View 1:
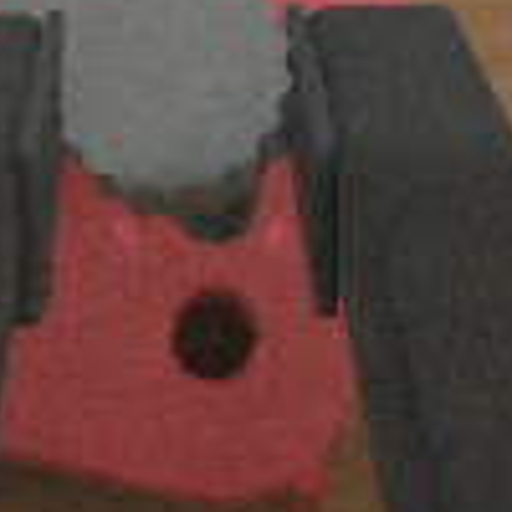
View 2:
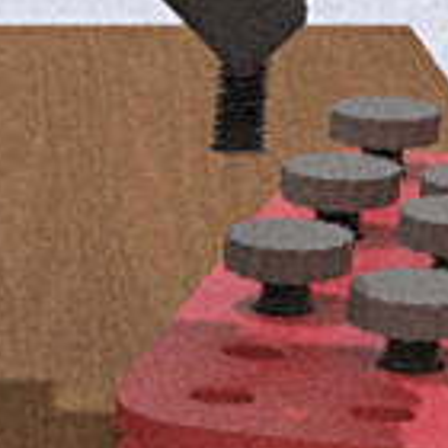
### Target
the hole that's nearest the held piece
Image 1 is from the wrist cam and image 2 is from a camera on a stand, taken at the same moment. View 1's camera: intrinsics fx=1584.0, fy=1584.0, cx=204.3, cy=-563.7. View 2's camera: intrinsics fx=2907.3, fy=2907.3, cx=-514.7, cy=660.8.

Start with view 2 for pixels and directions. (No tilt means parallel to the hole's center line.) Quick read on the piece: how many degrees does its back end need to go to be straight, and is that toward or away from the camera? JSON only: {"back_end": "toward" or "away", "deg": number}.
{"back_end": "toward", "deg": 8}

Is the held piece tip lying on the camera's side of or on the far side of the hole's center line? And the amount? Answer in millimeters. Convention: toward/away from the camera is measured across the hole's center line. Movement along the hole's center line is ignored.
camera's side, 0.1 mm
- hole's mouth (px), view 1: [212, 331]
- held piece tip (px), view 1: [216, 201]
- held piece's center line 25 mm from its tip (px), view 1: [173, 79]
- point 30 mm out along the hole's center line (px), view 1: [215, 219]
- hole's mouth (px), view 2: [222, 393]
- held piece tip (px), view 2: [238, 152]
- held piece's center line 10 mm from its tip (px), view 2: [243, 78]
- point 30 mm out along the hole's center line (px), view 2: [237, 186]
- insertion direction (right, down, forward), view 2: [0.03, 0.92, 0.40]
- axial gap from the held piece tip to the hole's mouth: 34.8 mm
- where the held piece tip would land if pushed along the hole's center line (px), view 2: [220, 394]
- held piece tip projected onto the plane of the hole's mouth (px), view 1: [213, 334]

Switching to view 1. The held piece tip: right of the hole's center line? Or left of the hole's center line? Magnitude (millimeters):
right, 0.1 mm
